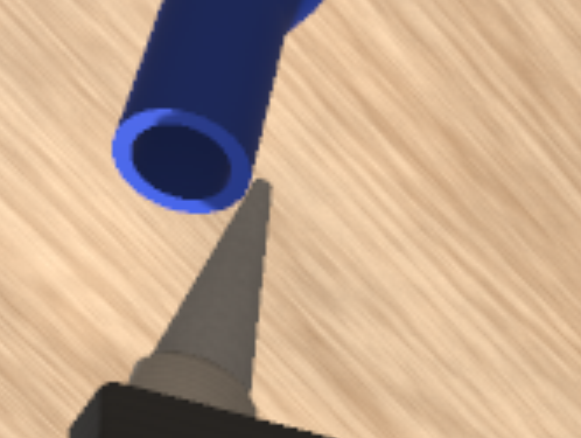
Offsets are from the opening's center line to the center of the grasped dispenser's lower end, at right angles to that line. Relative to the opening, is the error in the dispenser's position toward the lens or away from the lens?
Toward the lens
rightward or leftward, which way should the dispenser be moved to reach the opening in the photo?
leftward
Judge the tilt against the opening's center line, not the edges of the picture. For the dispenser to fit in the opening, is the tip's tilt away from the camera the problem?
No
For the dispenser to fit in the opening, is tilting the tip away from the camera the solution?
Yes
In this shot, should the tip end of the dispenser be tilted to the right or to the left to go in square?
It should be tilted to the left.
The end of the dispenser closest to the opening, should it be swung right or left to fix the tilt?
It should be swung left.
